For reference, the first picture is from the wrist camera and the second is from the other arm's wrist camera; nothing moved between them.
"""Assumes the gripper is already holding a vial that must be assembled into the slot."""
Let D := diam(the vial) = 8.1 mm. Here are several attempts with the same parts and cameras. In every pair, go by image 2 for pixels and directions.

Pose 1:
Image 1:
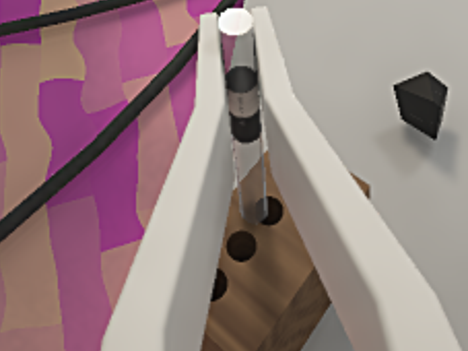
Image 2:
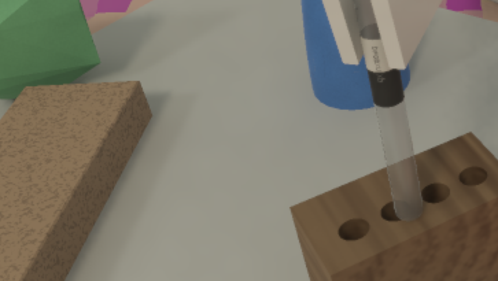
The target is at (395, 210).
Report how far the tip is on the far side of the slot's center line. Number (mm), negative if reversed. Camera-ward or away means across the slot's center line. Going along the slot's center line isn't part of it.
-2.1

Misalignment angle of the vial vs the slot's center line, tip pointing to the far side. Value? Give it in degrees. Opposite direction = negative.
0

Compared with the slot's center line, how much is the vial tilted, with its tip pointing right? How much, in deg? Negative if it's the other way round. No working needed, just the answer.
1
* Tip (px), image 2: (409, 212)

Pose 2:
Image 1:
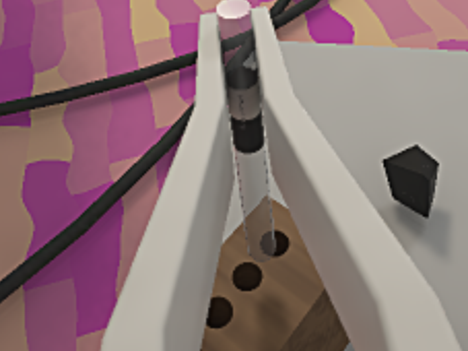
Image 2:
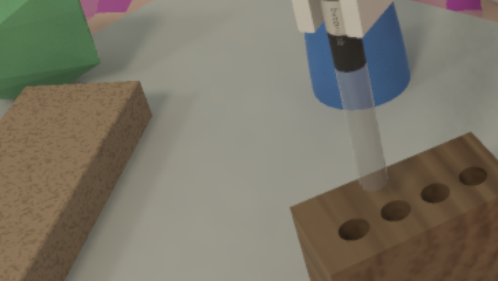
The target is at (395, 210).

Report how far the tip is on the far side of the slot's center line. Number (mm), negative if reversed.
2.3

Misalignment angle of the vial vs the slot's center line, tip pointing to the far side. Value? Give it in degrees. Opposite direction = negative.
0

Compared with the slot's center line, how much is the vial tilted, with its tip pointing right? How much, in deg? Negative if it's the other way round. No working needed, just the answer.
0
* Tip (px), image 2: (374, 182)

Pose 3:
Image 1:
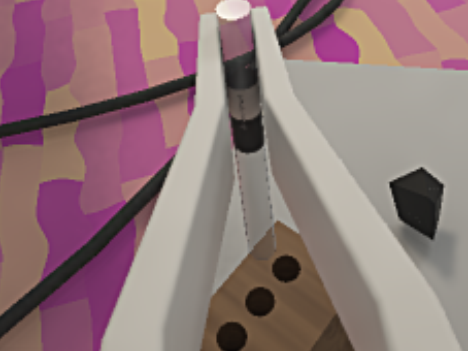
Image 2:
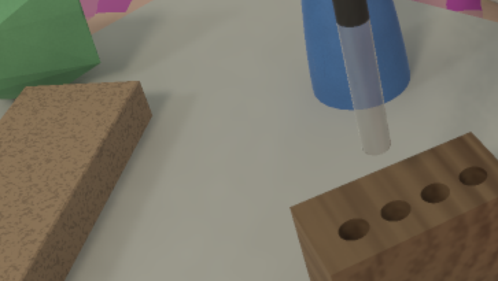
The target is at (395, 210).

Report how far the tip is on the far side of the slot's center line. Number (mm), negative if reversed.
1.4

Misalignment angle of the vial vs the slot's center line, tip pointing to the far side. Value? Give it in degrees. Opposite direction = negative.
0

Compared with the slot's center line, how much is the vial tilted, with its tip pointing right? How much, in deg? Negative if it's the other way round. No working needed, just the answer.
0
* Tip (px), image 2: (376, 146)
